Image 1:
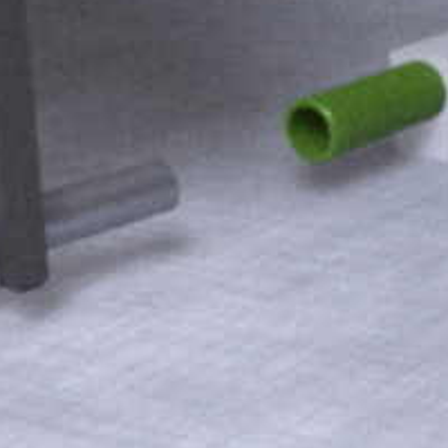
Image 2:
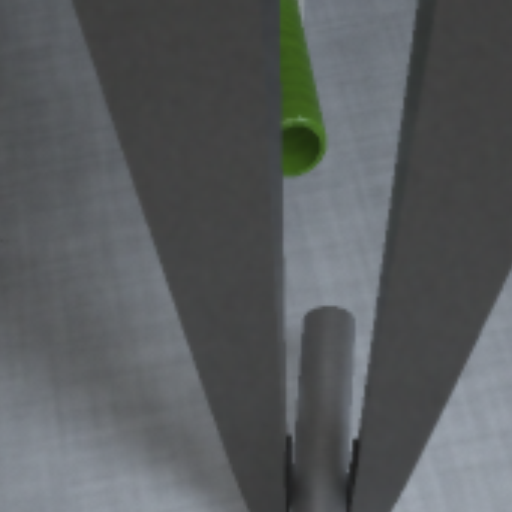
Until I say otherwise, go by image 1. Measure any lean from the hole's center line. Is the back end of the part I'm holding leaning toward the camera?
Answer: No.
